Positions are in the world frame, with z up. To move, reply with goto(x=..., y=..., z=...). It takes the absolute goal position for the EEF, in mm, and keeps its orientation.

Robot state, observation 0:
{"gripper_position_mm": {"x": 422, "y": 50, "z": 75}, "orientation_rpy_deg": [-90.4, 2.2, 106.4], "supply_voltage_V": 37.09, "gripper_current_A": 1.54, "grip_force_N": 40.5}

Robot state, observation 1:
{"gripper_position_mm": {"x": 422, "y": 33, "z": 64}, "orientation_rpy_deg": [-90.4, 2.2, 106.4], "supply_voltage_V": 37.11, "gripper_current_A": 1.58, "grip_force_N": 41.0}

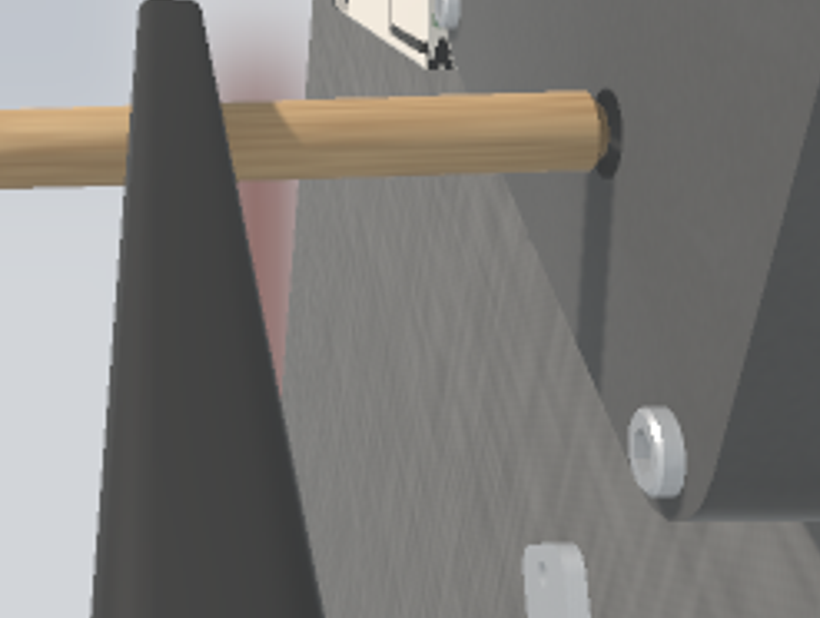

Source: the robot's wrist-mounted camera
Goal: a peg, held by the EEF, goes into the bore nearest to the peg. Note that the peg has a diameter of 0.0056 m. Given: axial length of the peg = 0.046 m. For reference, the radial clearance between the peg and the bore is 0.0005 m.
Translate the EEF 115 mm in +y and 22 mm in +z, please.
goto(x=422, y=148, z=86)

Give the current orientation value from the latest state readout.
[-90.4, 2.2, 106.4]

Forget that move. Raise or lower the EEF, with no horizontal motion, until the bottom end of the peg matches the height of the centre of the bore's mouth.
goto(x=422, y=33, z=64)
